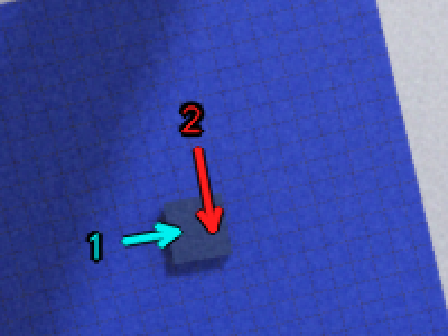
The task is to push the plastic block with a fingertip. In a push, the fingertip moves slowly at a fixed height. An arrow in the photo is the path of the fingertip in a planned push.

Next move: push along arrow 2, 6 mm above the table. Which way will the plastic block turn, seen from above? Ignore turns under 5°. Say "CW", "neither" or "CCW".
CW
